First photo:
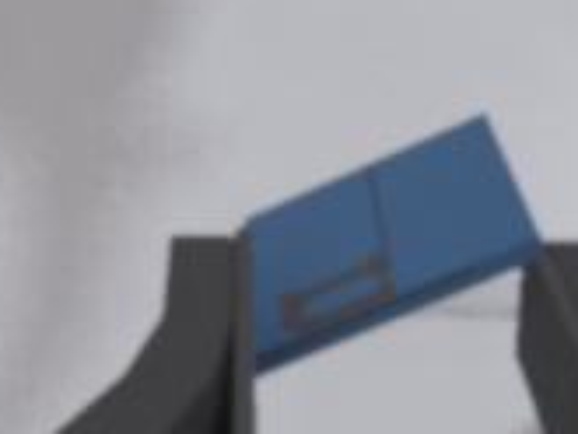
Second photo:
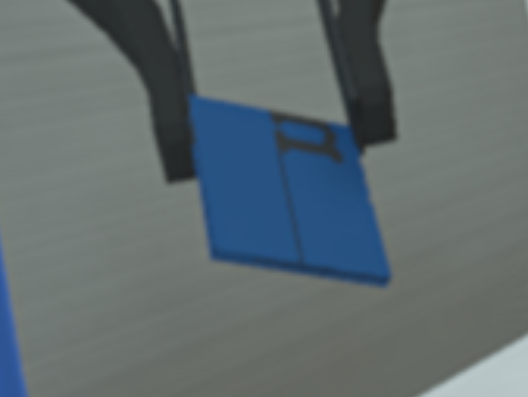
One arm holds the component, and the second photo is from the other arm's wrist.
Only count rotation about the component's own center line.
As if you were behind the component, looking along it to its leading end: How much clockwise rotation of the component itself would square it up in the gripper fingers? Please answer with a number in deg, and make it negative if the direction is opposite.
26
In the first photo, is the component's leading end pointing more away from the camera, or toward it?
Away
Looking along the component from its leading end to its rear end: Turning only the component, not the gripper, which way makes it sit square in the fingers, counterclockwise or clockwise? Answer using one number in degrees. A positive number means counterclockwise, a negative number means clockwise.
26
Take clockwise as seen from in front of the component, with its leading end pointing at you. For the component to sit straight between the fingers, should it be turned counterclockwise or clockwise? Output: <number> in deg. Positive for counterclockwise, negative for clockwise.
26
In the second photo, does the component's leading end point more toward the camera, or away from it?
Toward
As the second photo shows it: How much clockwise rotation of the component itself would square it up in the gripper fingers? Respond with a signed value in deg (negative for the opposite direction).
-26
